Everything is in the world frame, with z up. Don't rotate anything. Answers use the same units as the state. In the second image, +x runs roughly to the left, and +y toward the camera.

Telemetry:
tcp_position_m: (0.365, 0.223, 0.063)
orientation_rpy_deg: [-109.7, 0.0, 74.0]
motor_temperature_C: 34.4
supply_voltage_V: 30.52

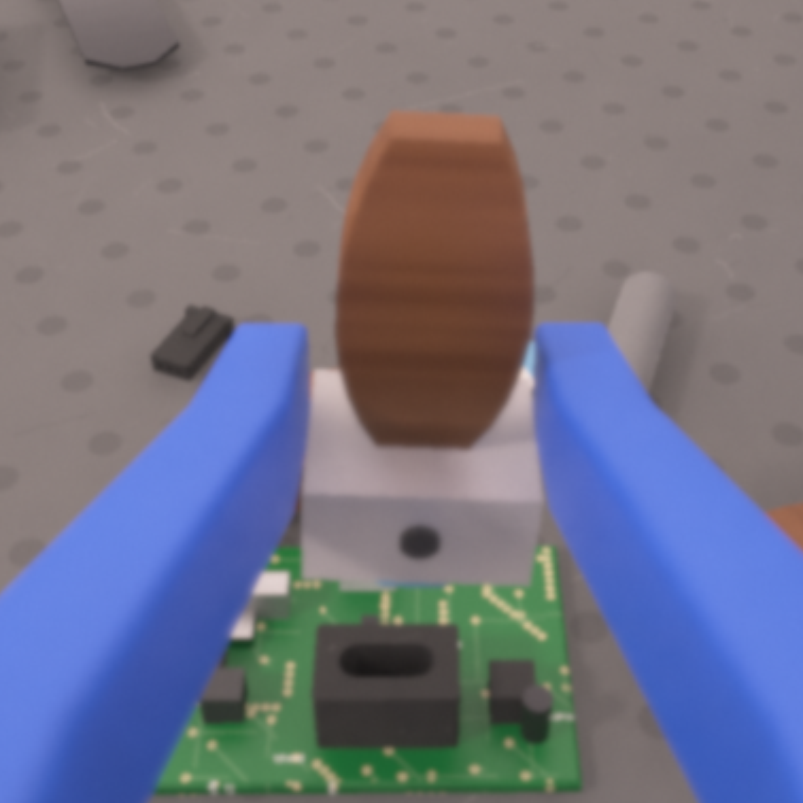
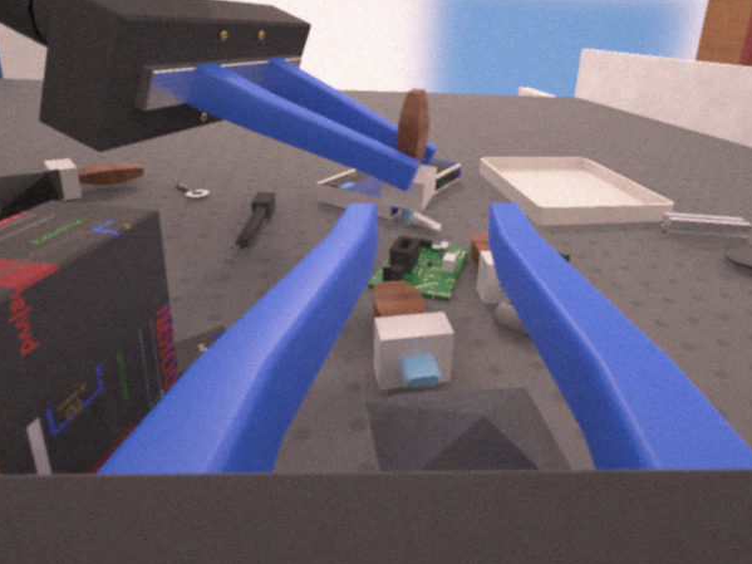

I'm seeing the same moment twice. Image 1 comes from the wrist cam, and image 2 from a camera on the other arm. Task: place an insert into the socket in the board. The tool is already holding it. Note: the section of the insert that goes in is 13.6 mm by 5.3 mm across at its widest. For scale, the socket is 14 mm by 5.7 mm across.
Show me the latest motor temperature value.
34.4 C
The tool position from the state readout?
(0.365, 0.223, 0.063)
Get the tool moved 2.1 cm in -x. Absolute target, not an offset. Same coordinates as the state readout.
(0.344, 0.223, 0.063)
